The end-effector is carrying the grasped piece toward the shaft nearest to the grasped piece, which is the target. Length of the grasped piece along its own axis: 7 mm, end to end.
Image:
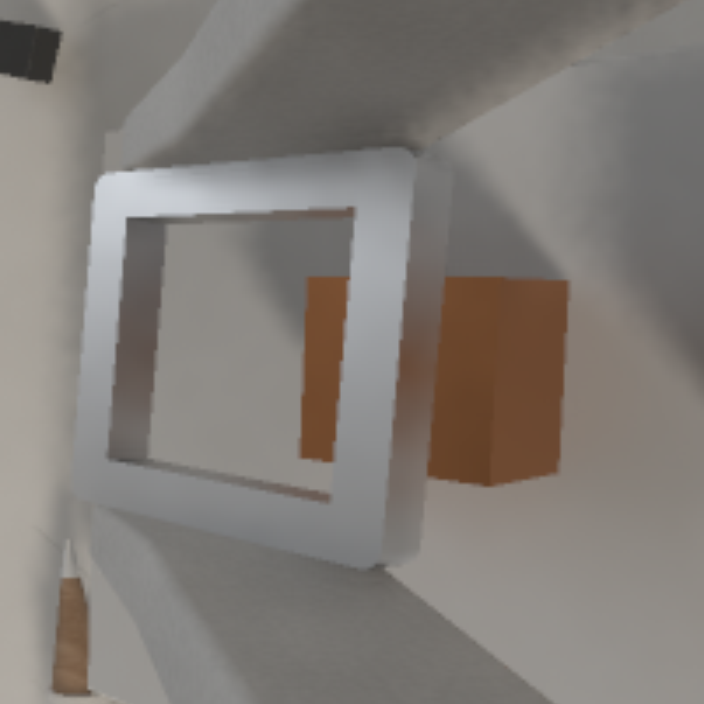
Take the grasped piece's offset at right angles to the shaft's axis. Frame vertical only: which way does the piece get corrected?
Toward the bottom
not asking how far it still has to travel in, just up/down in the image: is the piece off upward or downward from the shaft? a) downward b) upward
b
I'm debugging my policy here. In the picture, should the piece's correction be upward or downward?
Downward
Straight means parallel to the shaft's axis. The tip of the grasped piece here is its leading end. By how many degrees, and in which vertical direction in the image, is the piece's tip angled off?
4° down
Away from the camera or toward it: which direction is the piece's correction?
Away from the camera.
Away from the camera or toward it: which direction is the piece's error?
Toward the camera.
